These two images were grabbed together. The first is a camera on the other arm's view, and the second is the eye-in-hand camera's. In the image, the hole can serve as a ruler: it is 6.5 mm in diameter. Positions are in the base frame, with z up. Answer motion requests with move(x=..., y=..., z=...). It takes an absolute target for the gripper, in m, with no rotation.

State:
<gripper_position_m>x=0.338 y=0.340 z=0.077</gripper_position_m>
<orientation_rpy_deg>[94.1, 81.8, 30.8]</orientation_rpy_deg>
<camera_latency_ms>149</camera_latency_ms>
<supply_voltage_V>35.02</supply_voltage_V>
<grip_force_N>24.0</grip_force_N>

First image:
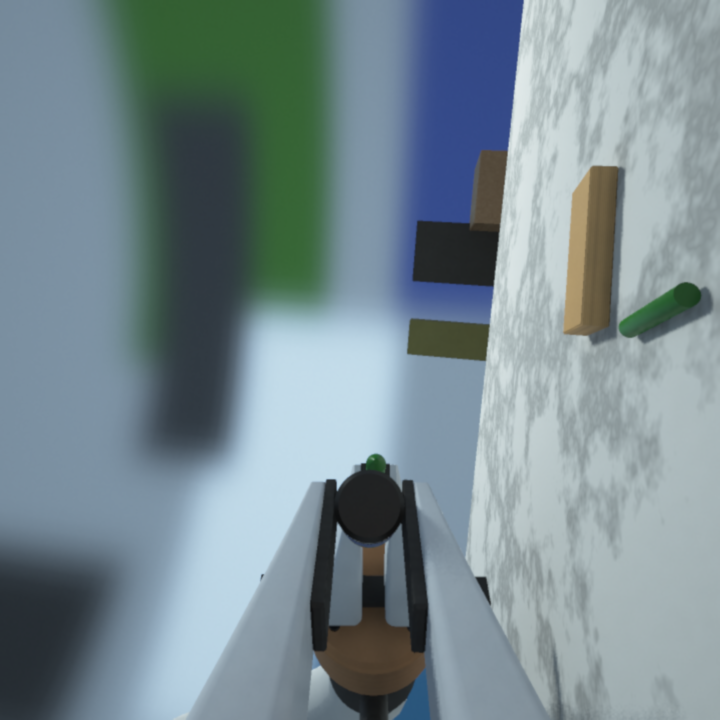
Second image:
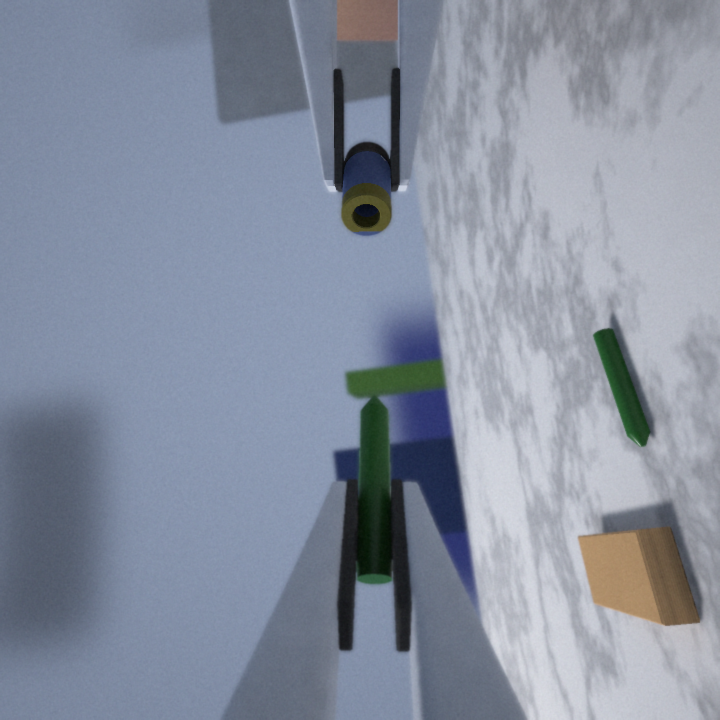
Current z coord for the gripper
0.077 m
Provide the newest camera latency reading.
149 ms
